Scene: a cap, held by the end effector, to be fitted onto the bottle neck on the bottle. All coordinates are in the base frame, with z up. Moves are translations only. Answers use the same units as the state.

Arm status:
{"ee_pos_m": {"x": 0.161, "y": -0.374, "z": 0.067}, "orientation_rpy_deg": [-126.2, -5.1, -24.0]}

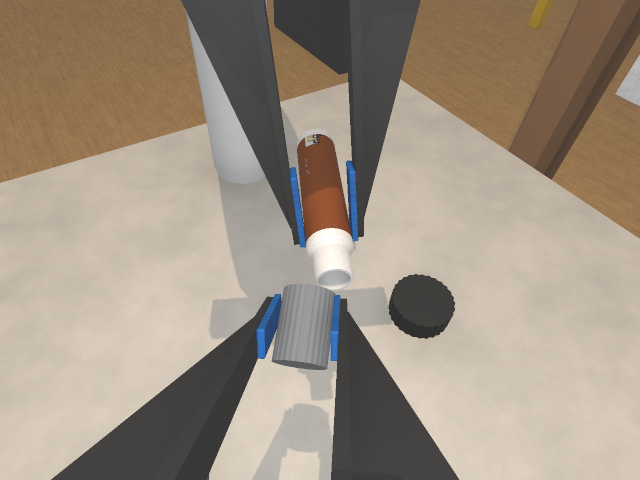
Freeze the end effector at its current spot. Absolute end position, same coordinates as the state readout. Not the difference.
{"x": 0.161, "y": -0.374, "z": 0.067}
